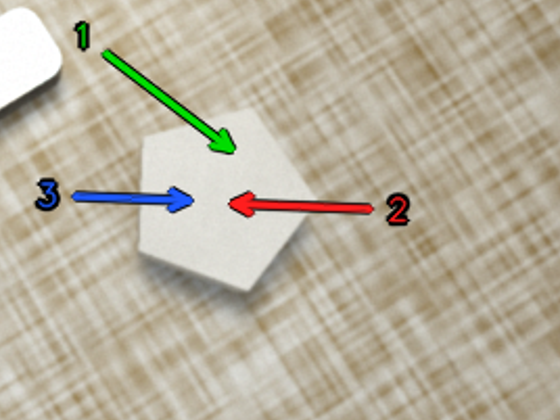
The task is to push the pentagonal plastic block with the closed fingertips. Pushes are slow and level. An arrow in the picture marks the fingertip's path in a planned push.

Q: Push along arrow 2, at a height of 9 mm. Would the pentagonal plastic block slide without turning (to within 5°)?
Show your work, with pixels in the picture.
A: The push goes from (369, 209) to (233, 203).
In the picture, it goes mostly left.
The center of mass is at (215, 200).
The push's line passes through the center of mass.
Pushing left, through the center of mass, slides it with almost no turn.
Answer: Yes.
